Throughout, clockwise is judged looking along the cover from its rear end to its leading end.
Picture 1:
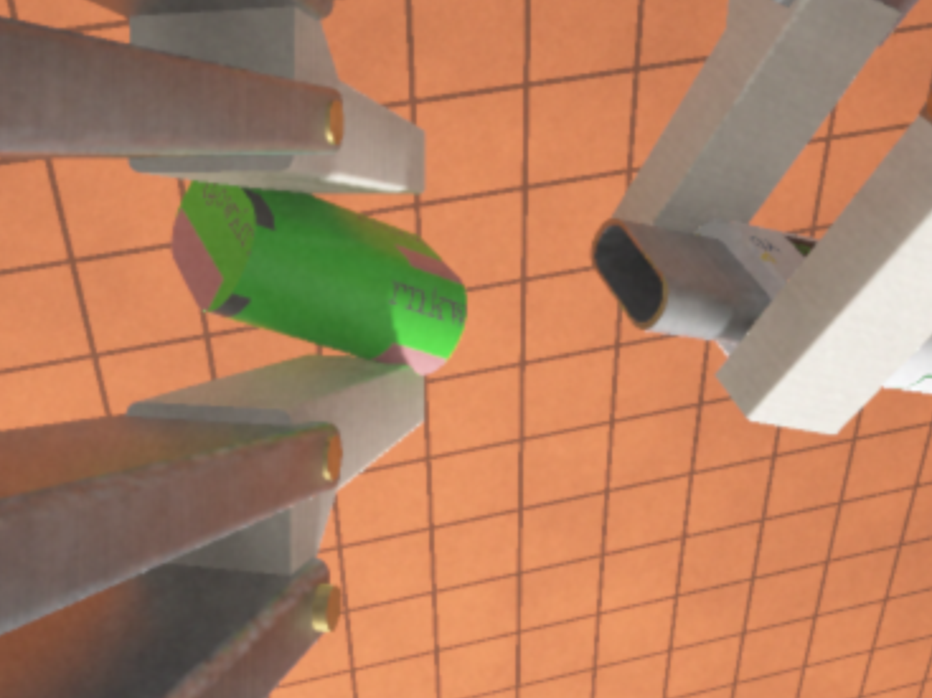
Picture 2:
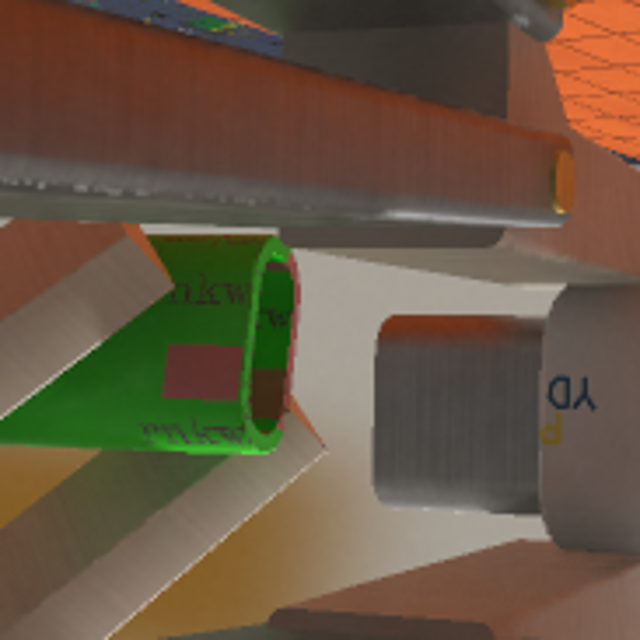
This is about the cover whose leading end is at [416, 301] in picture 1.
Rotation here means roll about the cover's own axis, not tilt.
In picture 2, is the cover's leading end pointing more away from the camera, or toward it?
toward
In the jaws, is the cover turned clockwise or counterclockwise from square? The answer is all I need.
clockwise
